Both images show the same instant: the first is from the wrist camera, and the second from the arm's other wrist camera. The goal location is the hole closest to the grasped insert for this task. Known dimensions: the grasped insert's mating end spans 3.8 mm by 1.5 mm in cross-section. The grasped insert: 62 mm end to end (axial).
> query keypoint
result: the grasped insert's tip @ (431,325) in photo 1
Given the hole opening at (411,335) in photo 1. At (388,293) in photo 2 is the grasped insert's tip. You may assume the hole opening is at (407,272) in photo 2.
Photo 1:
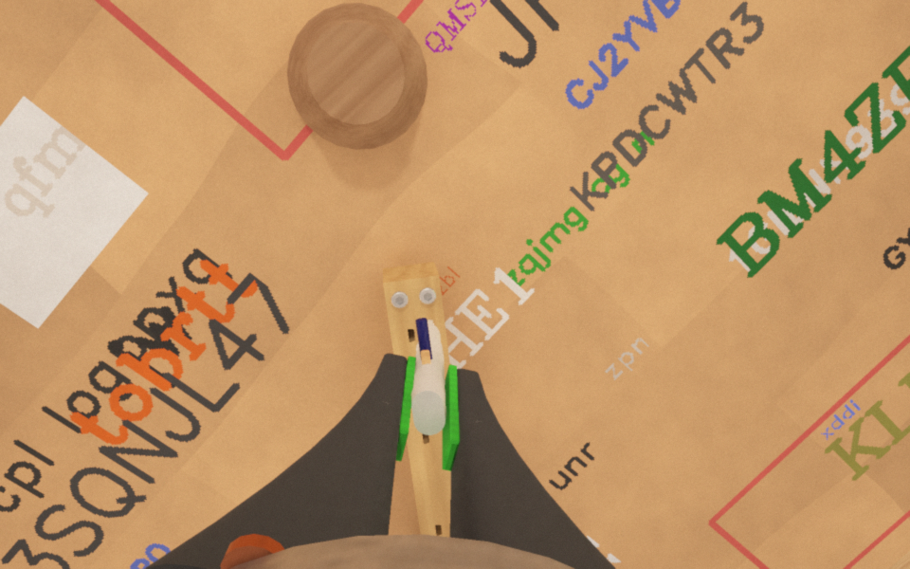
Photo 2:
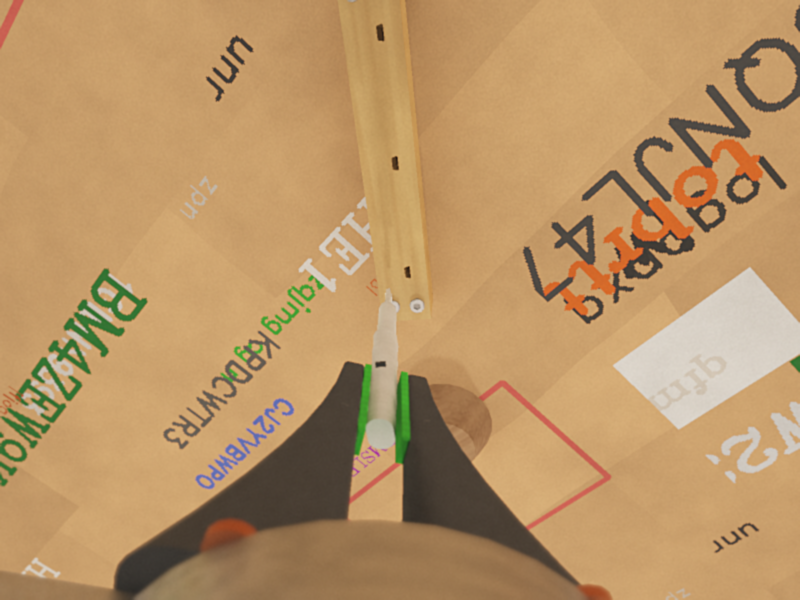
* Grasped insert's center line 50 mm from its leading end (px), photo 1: (429,389)
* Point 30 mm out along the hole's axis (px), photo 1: (417,377)
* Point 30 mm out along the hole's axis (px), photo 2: (397,313)
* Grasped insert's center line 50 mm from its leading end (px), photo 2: (382,397)
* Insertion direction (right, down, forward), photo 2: [0.10, -0.41, 0.91]
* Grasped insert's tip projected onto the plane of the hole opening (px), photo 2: (391,285)
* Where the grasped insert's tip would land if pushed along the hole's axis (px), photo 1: (429,318)

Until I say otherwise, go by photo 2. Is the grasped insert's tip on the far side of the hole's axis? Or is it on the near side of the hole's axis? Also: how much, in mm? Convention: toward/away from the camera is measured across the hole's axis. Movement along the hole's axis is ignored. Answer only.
Far side, 6.1 mm

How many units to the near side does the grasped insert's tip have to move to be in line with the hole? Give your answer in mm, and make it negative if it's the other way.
6.1

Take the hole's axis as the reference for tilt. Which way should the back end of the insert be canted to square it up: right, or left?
It should be canted left.

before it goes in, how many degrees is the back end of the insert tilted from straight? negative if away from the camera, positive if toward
-4°

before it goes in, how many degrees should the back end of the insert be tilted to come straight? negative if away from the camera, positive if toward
+4°
